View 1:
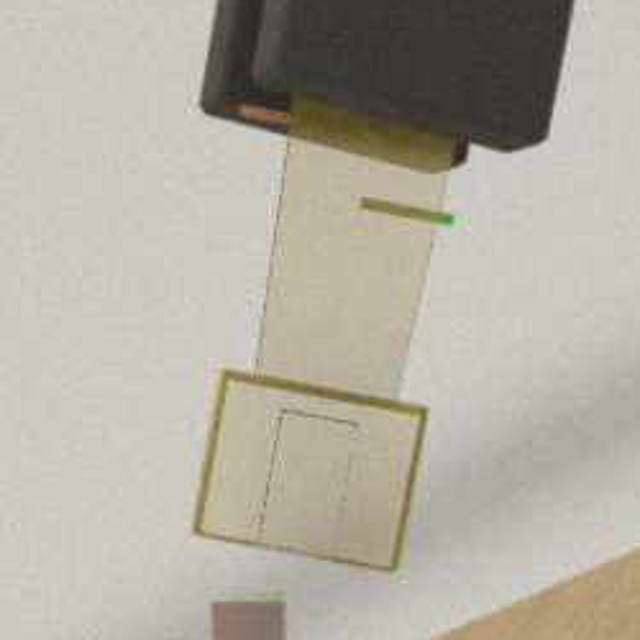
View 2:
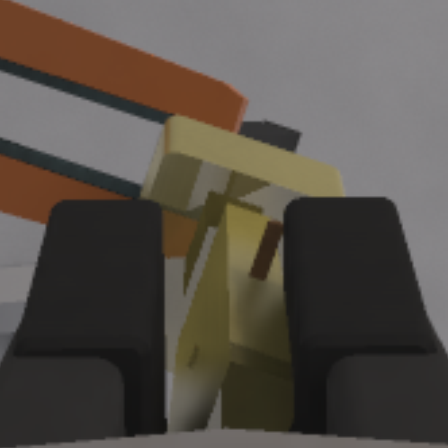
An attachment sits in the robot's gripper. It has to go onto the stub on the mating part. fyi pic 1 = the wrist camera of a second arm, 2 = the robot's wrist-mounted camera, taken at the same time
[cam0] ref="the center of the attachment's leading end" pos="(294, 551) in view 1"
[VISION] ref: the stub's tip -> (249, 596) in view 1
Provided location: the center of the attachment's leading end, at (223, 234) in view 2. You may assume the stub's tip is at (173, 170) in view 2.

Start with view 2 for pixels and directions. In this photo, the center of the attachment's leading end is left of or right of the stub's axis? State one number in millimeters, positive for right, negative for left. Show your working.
Leading end at (223, 234), stub at (173, 170)
Gap along the axis ≈ 2.3 mm
Pushed straight on, it lands at (225, 233)
Its miss has a component of 52.2 px right
Scale that way ≈ 13.48 px/mm
Offset = 52.2 / 13.48 = 3.9 mm
So: +3.9
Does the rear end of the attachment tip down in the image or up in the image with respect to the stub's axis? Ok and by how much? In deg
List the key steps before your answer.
Leading end at (223, 234)
30 mm back along its center line: (224, 364)
If it were straight, that would be at (186, 257)
The difference has a component of 108.0 px down in the image
At about 16.44 px/mm, that's 108.0 / 16.44 = 6.6 mm
Its rear end leans asin(6.6 / 30) = 13° that way, so its leading end points up in the image
So: down, 13°
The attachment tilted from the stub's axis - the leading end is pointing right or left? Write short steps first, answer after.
Leading end at (223, 234)
30 mm back along its center line: (224, 364)
If it were straight, that would be at (186, 257)
The difference has a component of 36.9 px right
At about 16.43 px/mm, that's 36.9 / 16.43 = 2.2 mm
Its rear end leans asin(2.2 / 30) = 4° that way, so its leading end points left
So: left
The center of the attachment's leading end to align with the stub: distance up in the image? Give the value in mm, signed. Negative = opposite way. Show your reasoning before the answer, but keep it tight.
Leading end at (223, 234), stub at (173, 170)
Gap along the axis ≈ 2.3 mm
Pushed straight on, it lands at (225, 233)
Its miss has a component of 62.8 px down in the image
Scale that way ≈ 13.52 px/mm
Offset = 62.8 / 13.52 = 4.6 mm
So: +4.6
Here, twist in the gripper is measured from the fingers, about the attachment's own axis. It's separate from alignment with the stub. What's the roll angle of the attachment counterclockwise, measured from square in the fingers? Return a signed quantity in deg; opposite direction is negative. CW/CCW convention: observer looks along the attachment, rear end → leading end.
-19
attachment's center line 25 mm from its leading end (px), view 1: (358, 210)
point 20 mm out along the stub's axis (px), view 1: (247, 309)
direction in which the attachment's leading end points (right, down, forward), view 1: [-0.18, 0.98, 0.12]
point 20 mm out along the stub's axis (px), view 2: (144, 176)
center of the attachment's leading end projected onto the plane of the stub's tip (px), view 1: (294, 582)
